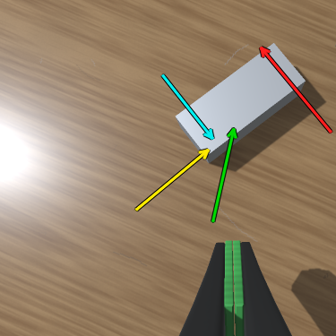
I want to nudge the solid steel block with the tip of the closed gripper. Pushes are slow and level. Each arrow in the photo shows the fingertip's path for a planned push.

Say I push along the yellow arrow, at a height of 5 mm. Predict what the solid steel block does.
It slides along with almost no turn.
